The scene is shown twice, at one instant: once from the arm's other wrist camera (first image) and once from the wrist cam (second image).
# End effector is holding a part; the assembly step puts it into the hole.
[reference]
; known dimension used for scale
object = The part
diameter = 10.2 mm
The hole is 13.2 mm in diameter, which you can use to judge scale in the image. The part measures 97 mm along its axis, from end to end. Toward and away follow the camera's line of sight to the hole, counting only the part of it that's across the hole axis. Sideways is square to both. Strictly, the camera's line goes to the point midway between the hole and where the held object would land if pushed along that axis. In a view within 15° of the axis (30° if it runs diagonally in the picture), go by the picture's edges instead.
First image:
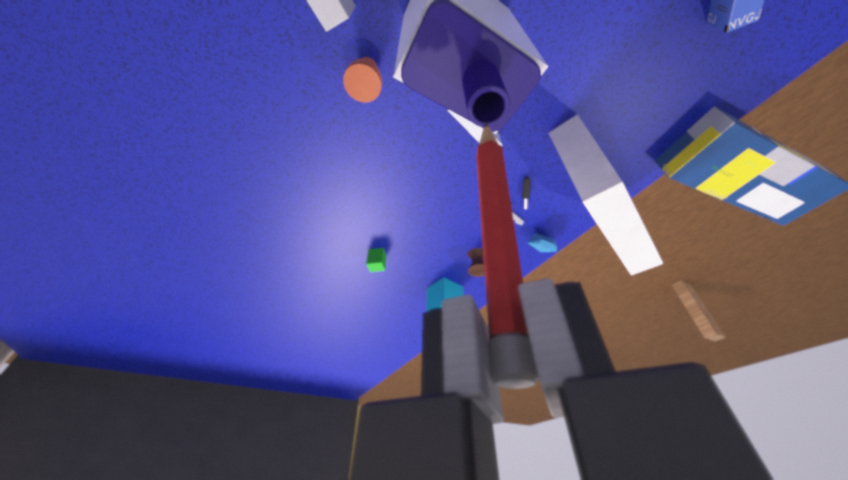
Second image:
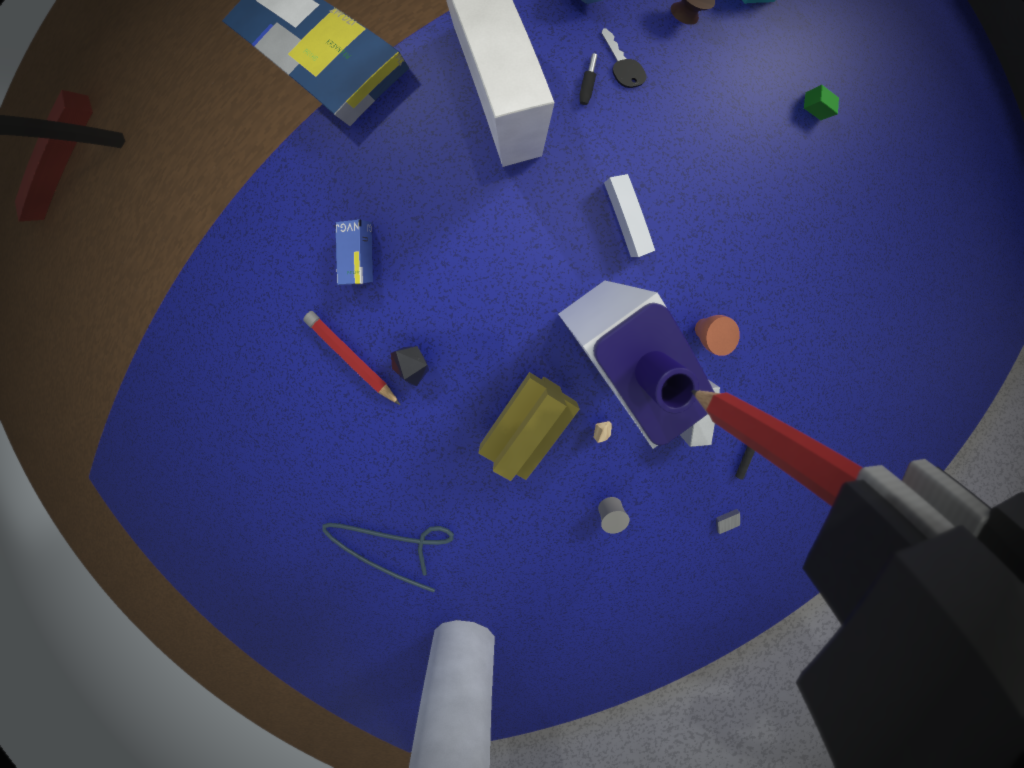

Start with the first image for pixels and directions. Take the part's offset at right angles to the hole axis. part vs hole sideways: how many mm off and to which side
2.7 mm, left

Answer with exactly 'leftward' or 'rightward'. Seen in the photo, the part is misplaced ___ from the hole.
leftward

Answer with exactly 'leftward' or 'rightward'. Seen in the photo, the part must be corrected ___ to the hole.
rightward

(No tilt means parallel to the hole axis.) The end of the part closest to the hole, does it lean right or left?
It leans right.

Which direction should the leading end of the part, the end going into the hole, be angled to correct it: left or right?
left

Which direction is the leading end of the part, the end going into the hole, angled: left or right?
right

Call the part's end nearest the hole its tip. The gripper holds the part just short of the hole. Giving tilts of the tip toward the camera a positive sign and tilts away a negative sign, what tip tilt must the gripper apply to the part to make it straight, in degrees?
-3°

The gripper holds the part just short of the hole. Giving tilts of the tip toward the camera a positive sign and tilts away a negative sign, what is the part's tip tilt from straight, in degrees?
+3°

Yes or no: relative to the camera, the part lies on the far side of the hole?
Yes

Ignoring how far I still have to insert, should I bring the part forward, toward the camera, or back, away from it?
I should bring it forward.

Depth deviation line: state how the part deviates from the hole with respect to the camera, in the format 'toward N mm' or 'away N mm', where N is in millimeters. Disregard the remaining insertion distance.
away 2.3 mm
